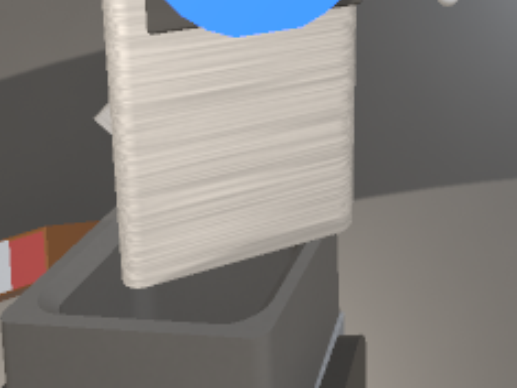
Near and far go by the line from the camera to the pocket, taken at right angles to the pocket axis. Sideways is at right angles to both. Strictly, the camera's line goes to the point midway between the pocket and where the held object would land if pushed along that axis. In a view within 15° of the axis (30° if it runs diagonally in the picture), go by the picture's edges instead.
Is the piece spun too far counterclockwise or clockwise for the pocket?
Counterclockwise

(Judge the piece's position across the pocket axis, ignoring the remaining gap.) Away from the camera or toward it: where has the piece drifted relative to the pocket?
Toward it

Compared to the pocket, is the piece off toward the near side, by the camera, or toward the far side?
Toward the near side, 12 mm.

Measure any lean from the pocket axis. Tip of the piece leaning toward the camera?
No

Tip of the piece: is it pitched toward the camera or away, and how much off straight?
Away, 9°

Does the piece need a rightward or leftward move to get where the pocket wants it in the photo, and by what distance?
Leftward, 6 mm

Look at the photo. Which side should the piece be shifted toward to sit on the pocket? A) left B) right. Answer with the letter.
A
